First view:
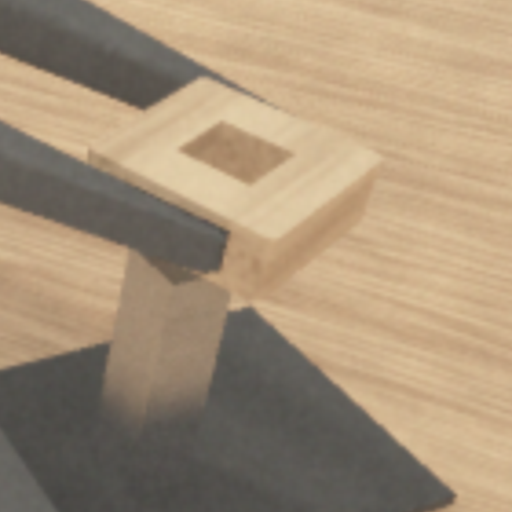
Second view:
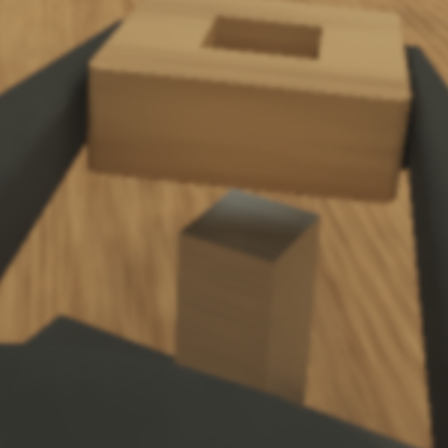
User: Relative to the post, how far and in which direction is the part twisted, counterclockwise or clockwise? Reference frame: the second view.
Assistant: It's twisted 22° counterclockwise.

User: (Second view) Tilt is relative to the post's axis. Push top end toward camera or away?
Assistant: toward

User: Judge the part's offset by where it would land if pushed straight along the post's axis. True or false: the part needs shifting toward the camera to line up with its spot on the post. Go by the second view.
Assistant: True
